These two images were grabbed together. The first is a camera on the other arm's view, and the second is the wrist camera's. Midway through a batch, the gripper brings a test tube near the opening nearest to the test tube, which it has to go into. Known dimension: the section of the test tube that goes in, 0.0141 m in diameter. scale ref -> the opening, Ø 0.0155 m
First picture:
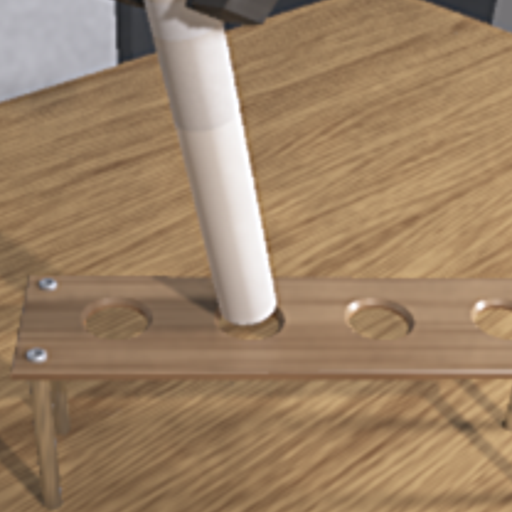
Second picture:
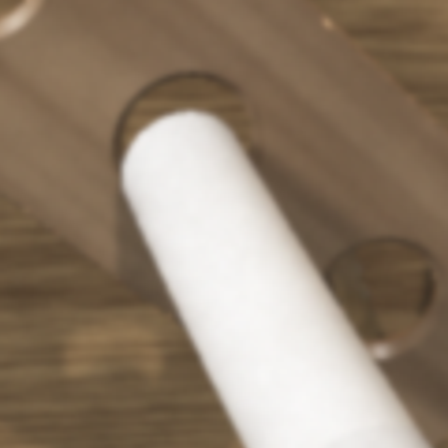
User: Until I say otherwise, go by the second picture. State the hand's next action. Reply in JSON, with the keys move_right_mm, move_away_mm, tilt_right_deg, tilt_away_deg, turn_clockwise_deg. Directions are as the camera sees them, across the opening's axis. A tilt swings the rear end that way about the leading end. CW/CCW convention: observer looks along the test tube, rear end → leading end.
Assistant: {"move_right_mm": 1.4, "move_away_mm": -1.4, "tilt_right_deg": -11, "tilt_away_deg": -7, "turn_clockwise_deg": 0}
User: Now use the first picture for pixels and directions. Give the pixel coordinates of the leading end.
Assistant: [248, 308]
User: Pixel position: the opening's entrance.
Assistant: [249, 318]
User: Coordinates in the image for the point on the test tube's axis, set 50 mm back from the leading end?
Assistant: [211, 137]
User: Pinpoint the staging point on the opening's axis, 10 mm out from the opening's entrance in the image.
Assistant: [251, 285]
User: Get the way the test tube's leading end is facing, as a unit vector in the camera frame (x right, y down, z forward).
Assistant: [0.16, 0.70, 0.70]
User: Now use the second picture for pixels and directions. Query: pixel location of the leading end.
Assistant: [179, 163]
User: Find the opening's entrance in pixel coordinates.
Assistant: [188, 144]
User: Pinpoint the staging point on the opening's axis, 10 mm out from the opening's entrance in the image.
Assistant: [193, 183]
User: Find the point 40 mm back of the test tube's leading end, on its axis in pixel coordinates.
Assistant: [294, 377]
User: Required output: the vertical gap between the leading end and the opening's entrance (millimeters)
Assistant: 2 mm
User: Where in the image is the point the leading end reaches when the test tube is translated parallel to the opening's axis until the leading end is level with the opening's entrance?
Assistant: [178, 157]
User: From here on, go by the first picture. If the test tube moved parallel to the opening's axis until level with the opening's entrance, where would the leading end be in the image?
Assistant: [248, 313]
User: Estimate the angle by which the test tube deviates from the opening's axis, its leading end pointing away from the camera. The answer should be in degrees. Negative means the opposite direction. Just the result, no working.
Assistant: 6
